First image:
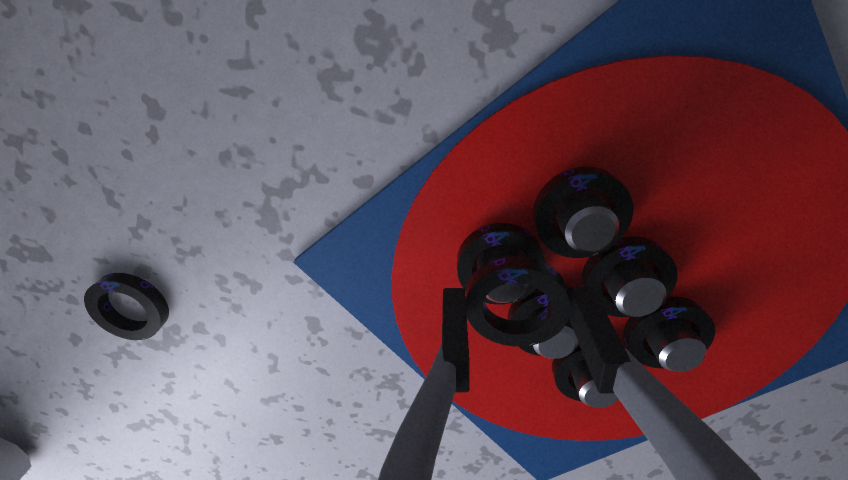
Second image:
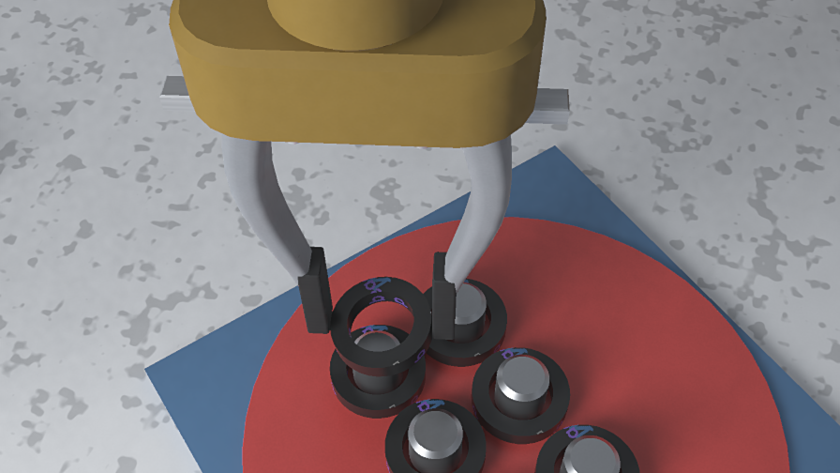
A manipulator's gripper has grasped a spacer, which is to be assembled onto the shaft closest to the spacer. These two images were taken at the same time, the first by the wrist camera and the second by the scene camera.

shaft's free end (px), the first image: [504, 286]
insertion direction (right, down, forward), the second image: [0.01, 0.58, 0.81]
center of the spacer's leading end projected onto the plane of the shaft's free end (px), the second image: [384, 344]

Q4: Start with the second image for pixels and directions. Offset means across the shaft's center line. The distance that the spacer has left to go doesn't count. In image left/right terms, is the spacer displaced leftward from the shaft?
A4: No

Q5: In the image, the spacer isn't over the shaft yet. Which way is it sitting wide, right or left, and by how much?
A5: Right, 3.5 mm
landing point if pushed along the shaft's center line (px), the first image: [512, 280]
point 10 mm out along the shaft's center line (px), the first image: [507, 301]
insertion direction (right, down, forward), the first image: [0.05, -0.49, 0.87]
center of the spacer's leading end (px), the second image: [383, 330]

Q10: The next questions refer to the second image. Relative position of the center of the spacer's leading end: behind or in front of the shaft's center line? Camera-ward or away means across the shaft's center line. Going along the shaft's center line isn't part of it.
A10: behind
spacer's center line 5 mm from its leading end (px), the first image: [516, 304]
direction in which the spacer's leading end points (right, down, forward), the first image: [0.16, -0.54, 0.83]
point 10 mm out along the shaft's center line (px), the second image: [374, 337]
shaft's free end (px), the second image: [376, 350]

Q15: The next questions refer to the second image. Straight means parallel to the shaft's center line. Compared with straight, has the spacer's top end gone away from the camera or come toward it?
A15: Toward

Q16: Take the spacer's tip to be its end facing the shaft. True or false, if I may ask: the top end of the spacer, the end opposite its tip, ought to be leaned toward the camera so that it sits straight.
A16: False

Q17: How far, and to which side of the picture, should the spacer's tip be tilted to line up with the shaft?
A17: 7° to the left

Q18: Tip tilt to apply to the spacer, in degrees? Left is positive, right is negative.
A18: +7°
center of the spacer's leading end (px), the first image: [515, 296]
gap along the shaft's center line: 10.5 mm
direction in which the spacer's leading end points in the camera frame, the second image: [0.13, 0.53, 0.84]
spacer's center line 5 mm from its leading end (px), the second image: [381, 324]

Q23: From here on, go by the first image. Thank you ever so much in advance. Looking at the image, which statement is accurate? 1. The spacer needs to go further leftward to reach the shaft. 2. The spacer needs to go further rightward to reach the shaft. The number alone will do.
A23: 1

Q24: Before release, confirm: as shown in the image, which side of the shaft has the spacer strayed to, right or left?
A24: Right
